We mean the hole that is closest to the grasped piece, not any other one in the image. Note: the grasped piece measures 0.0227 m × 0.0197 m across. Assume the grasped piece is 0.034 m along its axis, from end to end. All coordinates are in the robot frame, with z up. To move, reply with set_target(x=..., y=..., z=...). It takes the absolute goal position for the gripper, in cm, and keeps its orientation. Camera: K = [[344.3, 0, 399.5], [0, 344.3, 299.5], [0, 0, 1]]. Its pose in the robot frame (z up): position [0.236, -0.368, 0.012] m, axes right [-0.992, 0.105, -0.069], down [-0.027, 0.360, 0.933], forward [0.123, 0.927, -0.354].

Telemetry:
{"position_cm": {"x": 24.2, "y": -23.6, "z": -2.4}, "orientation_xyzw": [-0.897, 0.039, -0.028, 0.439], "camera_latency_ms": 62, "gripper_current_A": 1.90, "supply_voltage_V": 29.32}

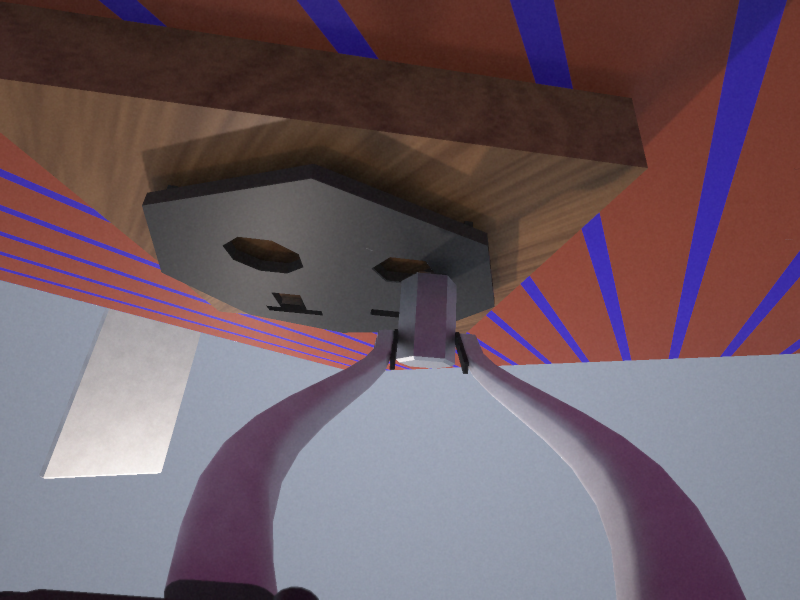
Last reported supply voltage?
29.32 V

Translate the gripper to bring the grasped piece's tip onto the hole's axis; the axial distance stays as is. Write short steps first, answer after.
Now at {"x": 24.2, "y": -23.6, "z": -2.4}
Move by {"x": 1.0, "y": -0.2, "z": 0.0}
x: 24.2 + 1.0 = 25.2
y: -23.6 - 0.2 = -23.8
z: -2.4 + 0.0 = -2.4
Answer: set_target(x=25.2, y=-23.8, z=-2.4)
